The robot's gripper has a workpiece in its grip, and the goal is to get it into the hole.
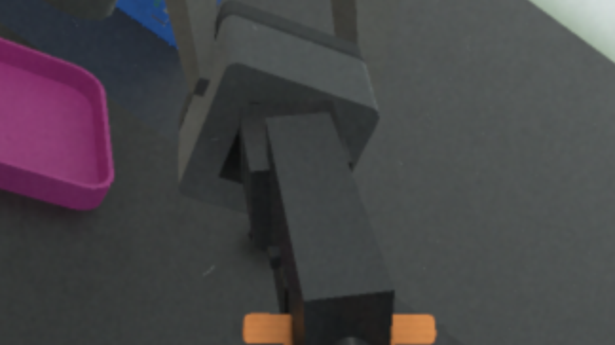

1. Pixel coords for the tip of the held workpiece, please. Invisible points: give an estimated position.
(284, 133)
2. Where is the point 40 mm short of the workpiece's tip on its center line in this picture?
(328, 312)
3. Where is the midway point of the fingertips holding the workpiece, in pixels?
(339, 343)
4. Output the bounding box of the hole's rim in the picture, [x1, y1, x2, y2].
[217, 100, 339, 202]
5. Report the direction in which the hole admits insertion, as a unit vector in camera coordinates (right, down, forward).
[-0.13, -0.63, 0.76]
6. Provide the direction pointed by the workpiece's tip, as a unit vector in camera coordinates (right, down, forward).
[-0.20, -0.67, 0.72]
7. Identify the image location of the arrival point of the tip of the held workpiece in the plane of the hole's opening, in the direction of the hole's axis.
(282, 123)
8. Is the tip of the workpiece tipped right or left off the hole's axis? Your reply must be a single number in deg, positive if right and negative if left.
-3
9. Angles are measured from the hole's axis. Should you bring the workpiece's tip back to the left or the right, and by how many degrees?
The right, 3°
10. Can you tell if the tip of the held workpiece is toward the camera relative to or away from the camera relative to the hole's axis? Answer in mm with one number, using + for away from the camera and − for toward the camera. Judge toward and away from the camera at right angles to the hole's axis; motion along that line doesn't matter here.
-5
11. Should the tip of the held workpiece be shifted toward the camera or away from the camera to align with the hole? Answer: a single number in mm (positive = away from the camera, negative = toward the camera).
+5
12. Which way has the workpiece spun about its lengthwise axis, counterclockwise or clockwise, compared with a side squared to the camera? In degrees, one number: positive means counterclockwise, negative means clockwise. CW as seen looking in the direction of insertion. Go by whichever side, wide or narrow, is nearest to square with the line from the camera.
-10
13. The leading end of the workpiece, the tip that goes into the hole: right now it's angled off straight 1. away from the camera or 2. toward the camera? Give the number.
2
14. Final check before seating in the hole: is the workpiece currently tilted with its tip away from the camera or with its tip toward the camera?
It is tilted with its tip 4° toward the camera.
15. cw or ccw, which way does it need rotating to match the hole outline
cw
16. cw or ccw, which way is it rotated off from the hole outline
ccw
